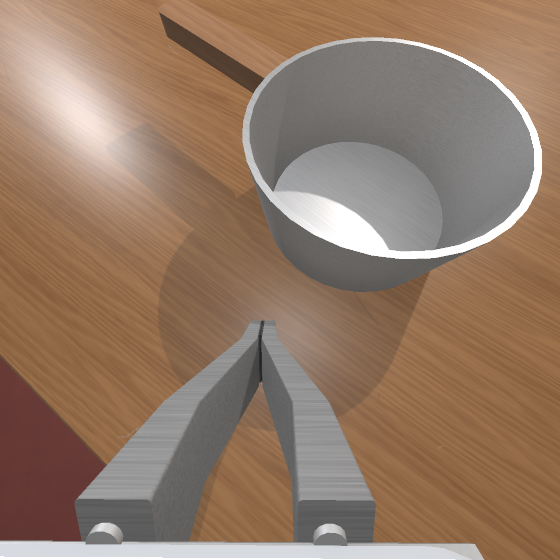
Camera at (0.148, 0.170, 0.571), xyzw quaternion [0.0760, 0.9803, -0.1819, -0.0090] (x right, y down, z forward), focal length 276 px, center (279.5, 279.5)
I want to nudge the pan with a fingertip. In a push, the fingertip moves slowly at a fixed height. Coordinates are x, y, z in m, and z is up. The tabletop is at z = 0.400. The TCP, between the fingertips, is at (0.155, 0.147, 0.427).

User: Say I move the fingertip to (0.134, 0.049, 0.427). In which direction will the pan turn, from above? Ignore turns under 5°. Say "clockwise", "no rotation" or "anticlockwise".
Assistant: clockwise
